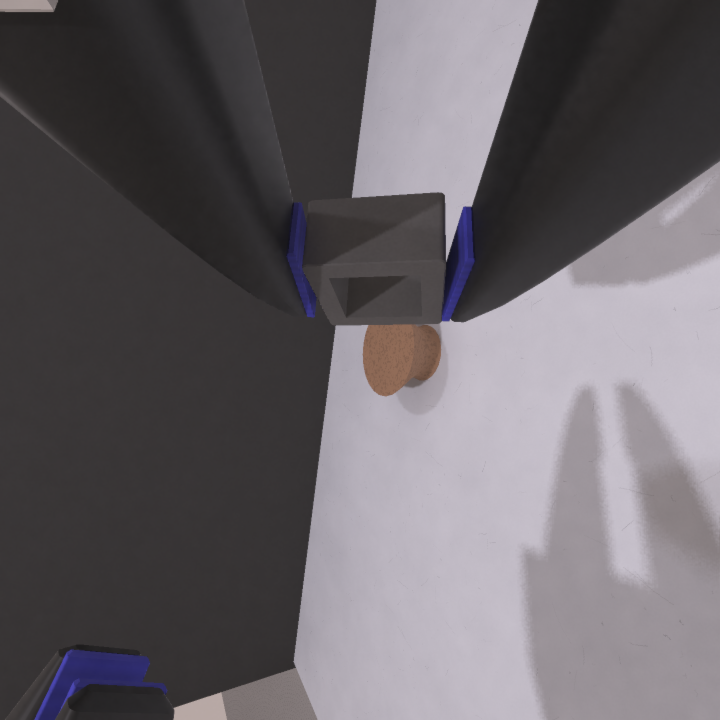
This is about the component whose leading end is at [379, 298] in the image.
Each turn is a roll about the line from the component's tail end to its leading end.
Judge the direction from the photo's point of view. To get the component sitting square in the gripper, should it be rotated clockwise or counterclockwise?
clockwise
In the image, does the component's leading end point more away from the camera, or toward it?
toward
